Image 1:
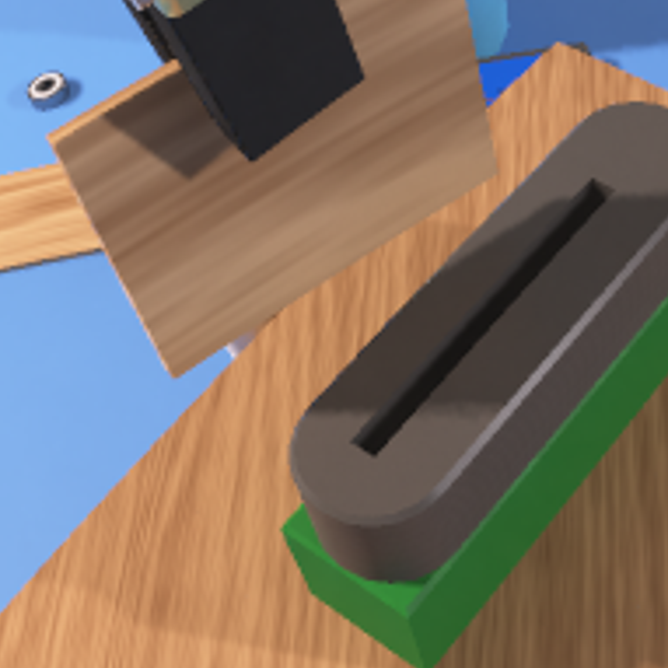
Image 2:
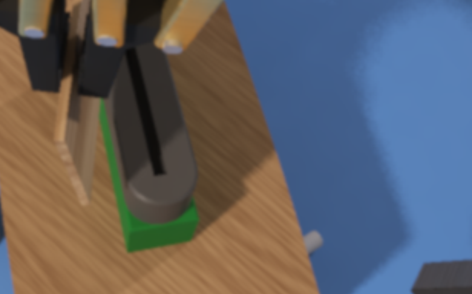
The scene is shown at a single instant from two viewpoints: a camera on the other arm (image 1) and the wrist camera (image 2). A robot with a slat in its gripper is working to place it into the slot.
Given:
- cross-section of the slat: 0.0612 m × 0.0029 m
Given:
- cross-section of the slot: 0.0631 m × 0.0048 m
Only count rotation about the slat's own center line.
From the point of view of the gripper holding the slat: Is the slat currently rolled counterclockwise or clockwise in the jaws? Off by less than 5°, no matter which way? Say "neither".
neither

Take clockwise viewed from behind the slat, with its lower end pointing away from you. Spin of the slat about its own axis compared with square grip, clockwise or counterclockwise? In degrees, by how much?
0°

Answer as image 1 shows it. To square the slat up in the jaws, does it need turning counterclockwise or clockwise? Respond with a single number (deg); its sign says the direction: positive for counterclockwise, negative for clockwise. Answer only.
0
